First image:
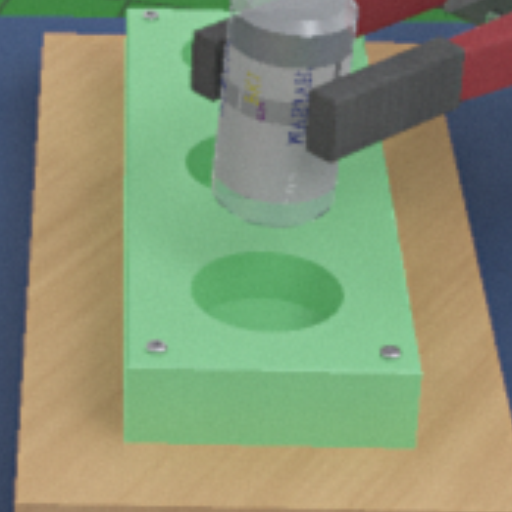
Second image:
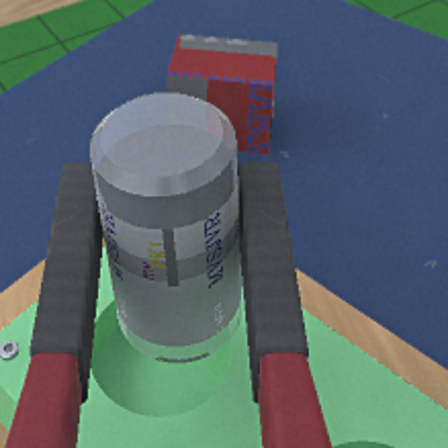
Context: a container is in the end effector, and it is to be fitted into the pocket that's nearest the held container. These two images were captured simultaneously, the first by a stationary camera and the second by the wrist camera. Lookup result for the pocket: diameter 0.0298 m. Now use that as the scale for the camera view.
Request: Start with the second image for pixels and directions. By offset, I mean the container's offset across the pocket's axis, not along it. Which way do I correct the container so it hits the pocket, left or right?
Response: left
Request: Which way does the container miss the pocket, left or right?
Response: right
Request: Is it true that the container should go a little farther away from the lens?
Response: Yes
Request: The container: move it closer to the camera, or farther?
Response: Farther
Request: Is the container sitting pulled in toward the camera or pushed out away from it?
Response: Pulled in toward the camera, 4 mm.
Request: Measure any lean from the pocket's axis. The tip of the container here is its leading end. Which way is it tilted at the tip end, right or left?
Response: right
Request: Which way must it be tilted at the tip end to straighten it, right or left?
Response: left
